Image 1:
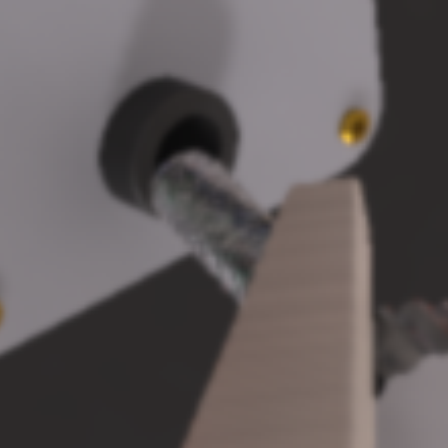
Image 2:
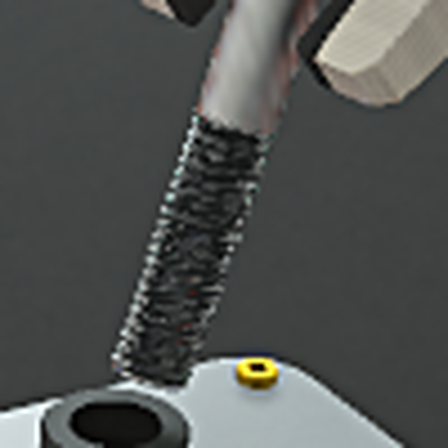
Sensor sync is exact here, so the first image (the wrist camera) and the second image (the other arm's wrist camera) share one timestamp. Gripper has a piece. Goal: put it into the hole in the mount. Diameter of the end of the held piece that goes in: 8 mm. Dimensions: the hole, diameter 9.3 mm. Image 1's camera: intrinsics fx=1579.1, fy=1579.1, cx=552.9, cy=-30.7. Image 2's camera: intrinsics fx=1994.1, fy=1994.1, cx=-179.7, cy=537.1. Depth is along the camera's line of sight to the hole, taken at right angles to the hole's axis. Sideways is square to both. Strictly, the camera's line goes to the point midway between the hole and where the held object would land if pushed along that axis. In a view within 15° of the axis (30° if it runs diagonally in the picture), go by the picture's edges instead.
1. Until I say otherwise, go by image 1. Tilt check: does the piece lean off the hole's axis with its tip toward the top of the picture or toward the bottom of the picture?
up

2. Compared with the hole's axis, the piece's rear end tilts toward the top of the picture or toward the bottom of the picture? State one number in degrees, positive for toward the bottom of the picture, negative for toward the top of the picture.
+13

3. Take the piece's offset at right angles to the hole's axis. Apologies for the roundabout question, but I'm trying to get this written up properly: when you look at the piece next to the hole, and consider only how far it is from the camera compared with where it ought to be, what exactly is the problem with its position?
It's too close to the camera

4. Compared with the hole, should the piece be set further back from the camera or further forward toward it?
Further back

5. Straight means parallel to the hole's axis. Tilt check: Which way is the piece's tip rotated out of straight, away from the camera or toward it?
The tip is rotated 12° away from the camera.

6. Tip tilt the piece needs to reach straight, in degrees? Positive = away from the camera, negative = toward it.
-12°

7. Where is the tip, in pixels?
(186, 185)

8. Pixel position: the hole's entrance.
(189, 155)

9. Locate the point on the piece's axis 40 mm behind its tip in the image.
(366, 378)

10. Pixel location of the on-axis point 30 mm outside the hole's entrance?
(389, 237)

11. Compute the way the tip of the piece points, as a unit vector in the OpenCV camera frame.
[-0.56, -0.31, 0.77]

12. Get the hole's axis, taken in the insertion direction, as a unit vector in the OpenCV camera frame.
[-0.78, -0.19, 0.59]

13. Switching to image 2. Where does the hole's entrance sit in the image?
(115, 423)

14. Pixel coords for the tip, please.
(149, 375)

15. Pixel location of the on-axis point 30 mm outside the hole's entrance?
(136, 140)

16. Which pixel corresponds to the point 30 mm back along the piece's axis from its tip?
(249, 80)

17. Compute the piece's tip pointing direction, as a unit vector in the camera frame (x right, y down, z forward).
[-0.24, 0.88, 0.42]

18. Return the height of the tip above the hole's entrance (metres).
0.0042 m

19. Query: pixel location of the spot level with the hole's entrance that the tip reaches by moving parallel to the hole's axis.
(146, 412)

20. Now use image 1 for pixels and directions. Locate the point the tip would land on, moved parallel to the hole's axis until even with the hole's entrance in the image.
(160, 174)

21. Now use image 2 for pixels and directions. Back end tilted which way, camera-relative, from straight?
Away from the camera.
